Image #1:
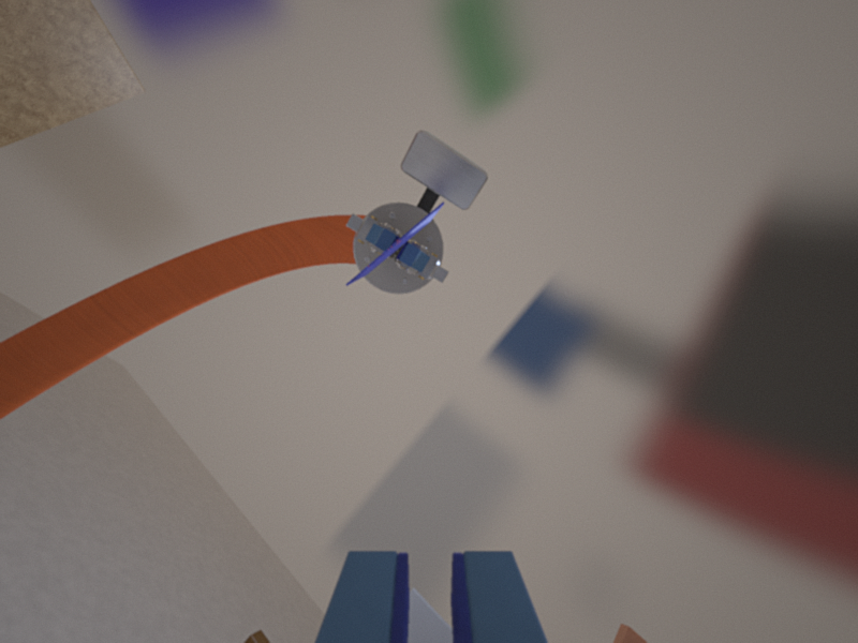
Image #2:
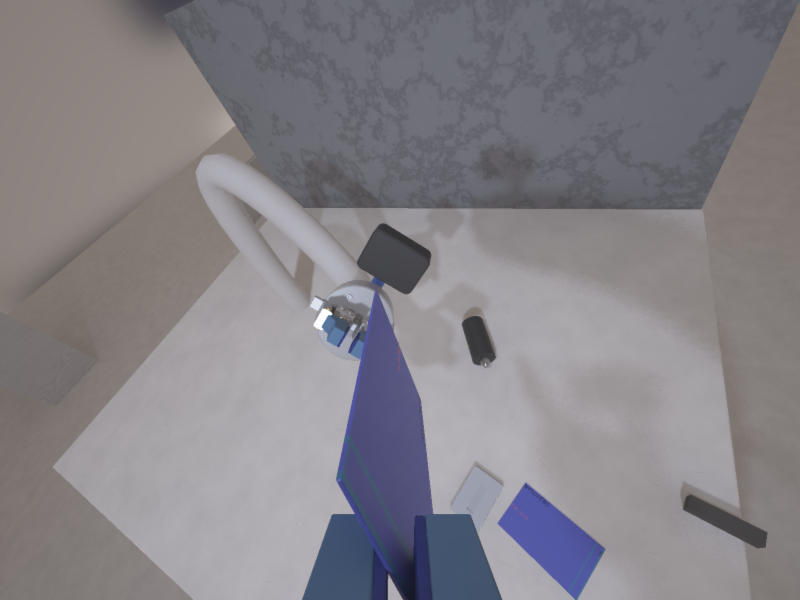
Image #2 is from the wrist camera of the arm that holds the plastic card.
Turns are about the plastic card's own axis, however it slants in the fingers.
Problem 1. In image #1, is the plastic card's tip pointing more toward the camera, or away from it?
Toward
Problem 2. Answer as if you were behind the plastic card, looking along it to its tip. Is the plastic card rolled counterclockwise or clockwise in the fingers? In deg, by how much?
Counterclockwise, 19.8°
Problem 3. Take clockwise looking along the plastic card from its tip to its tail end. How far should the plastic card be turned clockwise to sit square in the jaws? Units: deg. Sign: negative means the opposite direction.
-19.8
